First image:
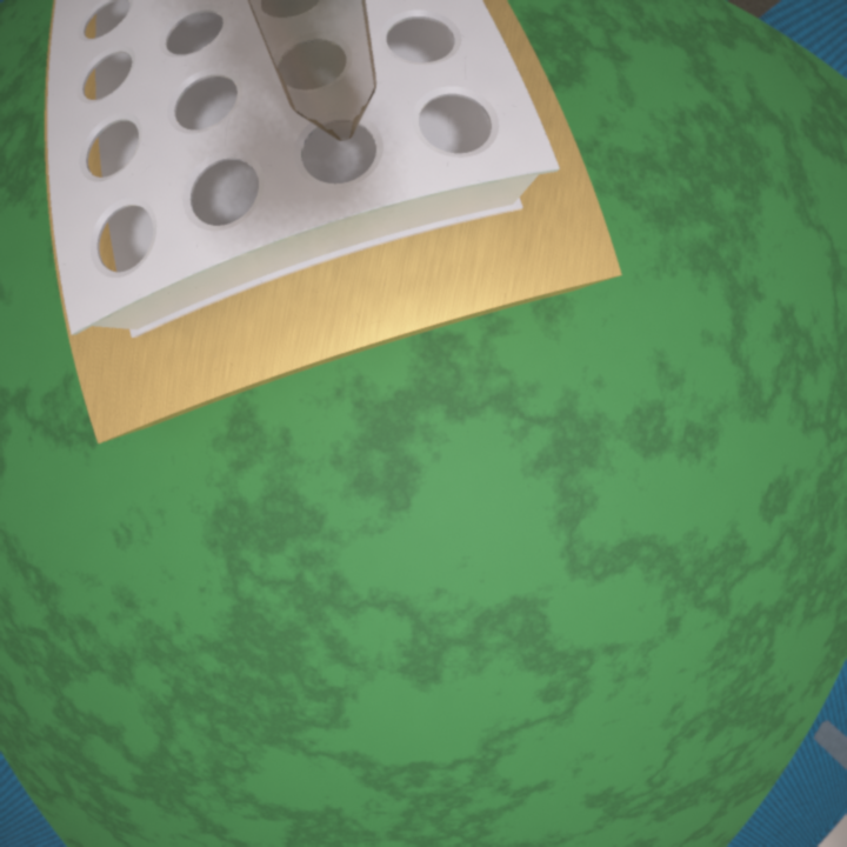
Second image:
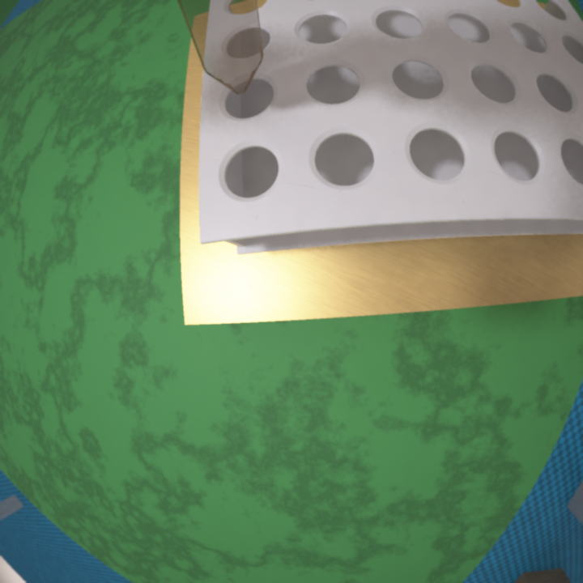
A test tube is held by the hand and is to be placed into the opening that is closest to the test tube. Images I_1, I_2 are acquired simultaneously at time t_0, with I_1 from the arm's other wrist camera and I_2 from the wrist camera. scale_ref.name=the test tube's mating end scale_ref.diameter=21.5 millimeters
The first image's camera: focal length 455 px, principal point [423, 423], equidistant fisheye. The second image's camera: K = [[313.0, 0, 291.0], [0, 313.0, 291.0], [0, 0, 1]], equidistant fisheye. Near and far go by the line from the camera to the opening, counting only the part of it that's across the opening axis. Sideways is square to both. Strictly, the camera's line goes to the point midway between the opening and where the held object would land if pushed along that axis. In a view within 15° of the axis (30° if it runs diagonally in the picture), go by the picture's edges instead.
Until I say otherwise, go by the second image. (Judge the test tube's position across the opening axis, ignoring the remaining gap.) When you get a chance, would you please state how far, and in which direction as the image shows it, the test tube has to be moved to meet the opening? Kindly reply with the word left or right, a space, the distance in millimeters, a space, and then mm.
right 1.1 mm

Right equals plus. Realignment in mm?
1.1 mm

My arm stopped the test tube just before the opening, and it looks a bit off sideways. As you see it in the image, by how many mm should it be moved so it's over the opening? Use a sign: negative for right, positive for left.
-1.1 mm

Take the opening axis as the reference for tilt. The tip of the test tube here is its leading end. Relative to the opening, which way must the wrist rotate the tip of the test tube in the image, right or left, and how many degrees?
Right, 11 degrees

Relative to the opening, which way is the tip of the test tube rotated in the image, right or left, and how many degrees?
Left, 11 degrees

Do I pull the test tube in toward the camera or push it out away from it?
Push it out away from the camera, 2.2 mm.
